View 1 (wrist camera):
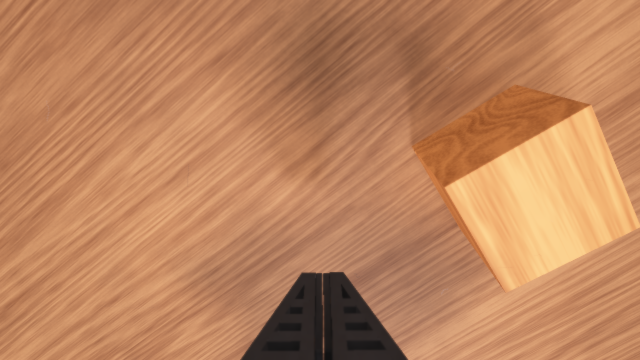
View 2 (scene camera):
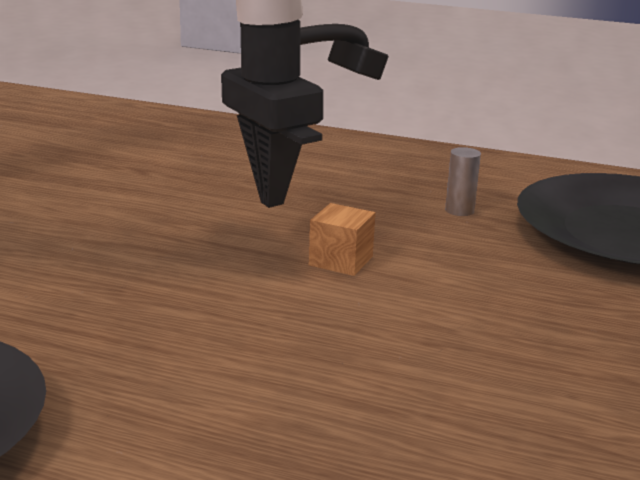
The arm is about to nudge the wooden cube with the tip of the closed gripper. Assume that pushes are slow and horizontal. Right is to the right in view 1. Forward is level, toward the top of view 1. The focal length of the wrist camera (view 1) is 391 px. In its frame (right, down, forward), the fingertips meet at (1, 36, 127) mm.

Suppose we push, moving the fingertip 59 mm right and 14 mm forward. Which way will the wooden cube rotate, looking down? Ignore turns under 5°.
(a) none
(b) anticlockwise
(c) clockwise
b

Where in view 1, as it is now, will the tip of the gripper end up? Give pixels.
(511, 254)

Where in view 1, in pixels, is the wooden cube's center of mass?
(510, 181)
